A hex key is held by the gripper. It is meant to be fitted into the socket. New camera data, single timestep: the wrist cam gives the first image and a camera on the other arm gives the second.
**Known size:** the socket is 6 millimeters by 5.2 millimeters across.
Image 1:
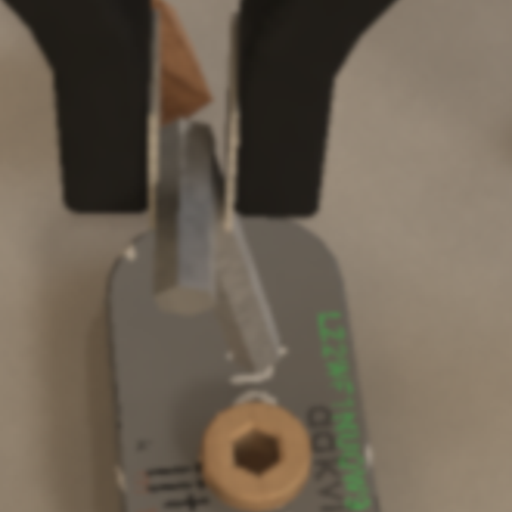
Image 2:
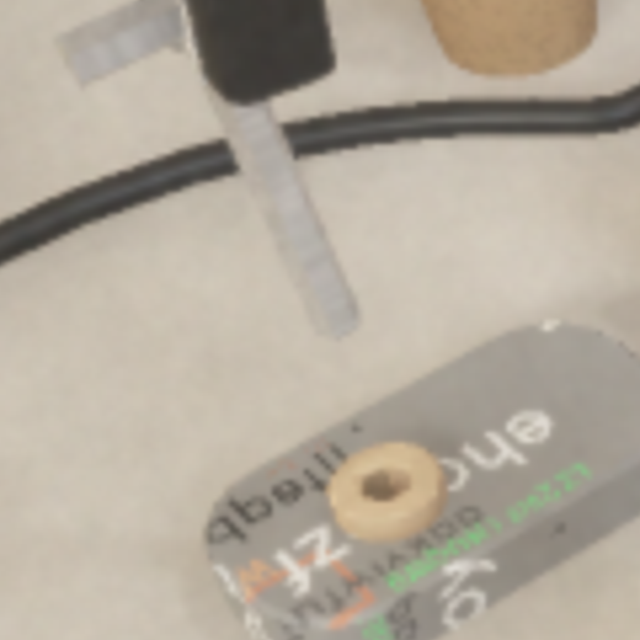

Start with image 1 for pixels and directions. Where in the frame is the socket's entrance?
(255, 448)

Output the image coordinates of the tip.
(257, 352)

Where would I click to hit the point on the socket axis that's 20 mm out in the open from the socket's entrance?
(256, 360)

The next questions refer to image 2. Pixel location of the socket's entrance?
(385, 479)

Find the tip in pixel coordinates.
(340, 326)

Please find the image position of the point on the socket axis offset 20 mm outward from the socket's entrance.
(343, 339)

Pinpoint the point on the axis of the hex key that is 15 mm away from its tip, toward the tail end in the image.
(284, 201)

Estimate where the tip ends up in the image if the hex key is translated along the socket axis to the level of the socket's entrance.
(385, 480)

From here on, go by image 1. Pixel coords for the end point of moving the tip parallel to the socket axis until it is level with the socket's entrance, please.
(256, 448)

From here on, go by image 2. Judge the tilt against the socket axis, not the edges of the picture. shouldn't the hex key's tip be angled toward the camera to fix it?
no

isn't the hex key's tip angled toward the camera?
yes

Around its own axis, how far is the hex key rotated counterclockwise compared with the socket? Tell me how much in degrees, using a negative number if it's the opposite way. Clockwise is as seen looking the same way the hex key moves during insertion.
-6

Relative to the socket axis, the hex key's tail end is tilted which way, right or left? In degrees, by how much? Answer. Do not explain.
7° left

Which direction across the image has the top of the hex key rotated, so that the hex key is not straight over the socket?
Left
